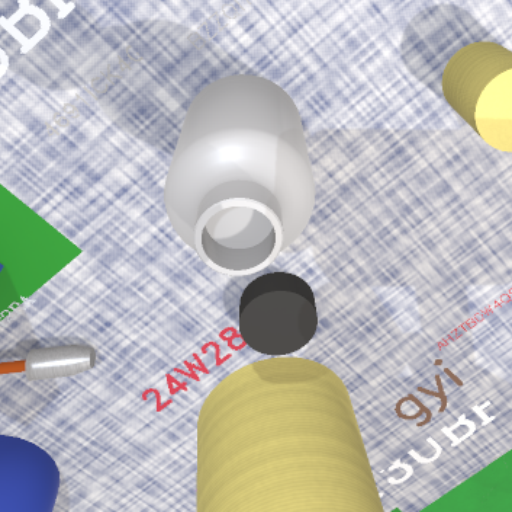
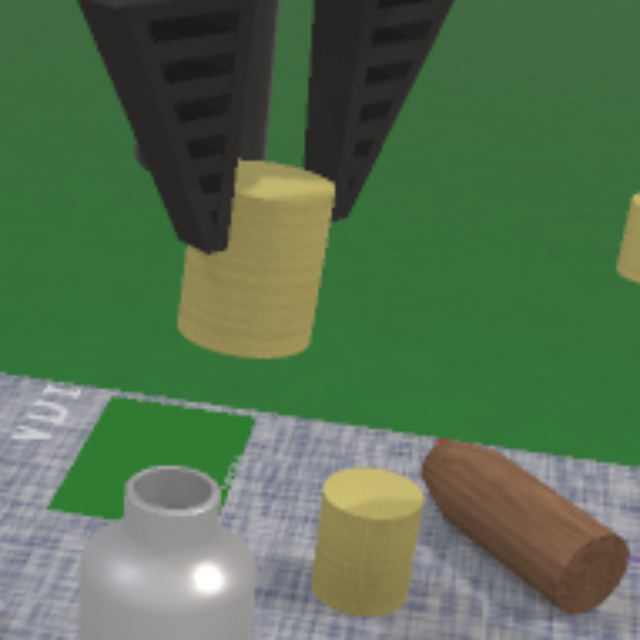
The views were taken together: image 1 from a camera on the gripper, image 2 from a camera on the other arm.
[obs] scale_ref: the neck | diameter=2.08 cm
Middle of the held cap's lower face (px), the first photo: (275, 418)
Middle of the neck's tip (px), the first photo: (238, 238)
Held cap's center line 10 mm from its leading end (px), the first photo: (283, 472)
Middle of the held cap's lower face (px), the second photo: (243, 333)
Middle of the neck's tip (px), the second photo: (173, 488)
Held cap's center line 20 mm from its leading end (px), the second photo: (257, 236)
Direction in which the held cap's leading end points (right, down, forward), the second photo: [-0.11, 0.88, 0.47]
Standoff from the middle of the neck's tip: 39 mm
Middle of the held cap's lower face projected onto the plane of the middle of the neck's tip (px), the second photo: (229, 501)
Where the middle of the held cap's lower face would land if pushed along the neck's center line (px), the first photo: (269, 276)

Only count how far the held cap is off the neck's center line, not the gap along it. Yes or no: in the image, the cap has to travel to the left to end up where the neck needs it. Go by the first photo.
Yes

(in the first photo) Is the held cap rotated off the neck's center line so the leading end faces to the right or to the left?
Left

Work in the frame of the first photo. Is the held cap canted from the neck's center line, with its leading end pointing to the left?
Yes

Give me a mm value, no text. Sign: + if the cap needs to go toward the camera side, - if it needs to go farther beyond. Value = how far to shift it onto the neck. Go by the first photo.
10
